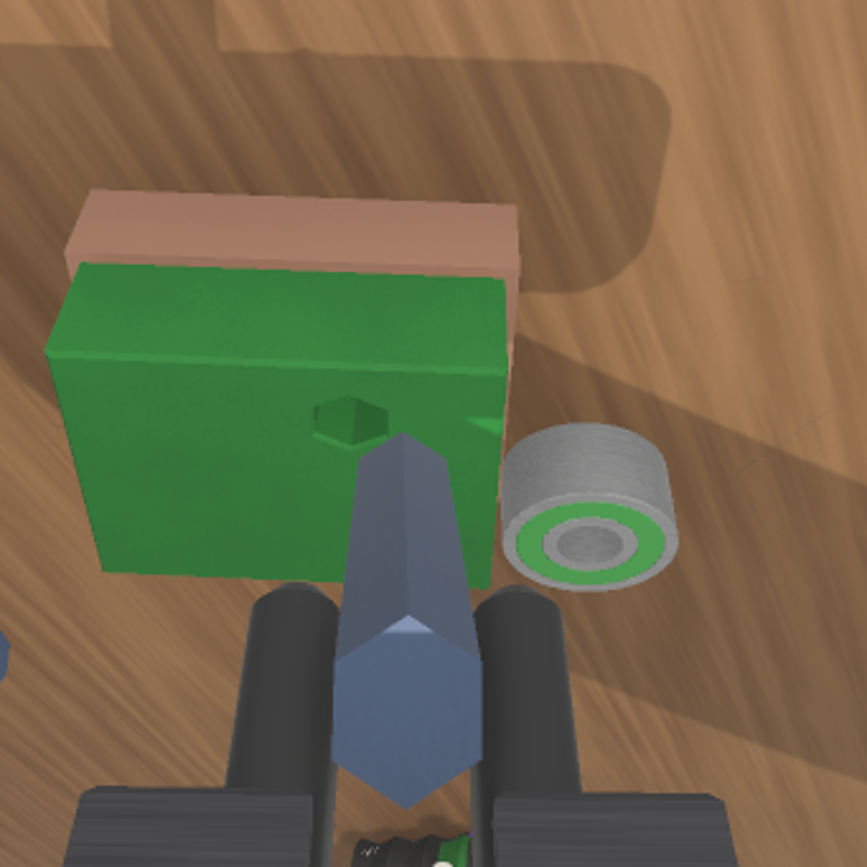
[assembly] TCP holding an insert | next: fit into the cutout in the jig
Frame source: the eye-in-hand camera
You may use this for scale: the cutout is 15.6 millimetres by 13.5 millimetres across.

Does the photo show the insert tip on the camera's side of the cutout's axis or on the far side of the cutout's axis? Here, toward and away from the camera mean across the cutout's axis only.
Camera's side

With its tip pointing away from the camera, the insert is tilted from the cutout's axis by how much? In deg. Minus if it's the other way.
+43

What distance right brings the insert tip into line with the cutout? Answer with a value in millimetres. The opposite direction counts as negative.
-9.6

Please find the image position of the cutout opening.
(349, 424)

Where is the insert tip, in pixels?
(402, 485)

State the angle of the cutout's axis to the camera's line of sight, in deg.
56 degrees

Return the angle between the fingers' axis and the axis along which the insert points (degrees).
38 degrees

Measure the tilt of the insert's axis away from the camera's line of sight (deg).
15 degrees

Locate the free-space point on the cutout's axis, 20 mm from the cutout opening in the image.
(338, 530)

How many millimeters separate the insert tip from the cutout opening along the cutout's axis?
28.4 mm

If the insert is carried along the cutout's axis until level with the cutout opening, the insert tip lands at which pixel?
(411, 328)

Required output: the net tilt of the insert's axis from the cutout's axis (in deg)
43 degrees
